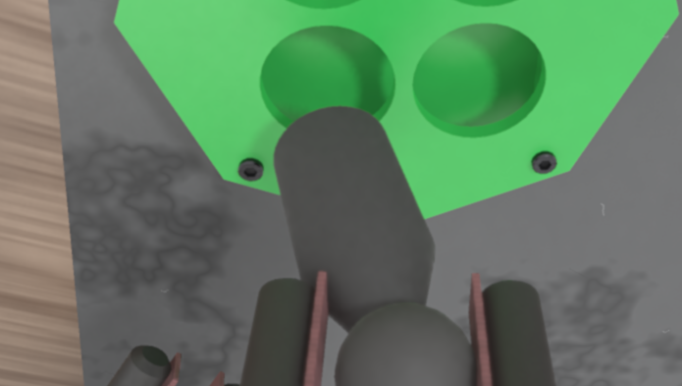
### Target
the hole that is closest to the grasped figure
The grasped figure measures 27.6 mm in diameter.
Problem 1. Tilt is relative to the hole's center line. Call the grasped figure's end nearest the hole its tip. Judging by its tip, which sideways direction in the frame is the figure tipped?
Left
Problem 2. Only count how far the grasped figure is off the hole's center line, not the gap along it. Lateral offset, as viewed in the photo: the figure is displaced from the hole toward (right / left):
Right
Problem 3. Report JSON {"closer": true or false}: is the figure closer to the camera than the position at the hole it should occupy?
{"closer": false}
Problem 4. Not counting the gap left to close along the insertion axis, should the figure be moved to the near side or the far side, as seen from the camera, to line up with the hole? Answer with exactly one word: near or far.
near
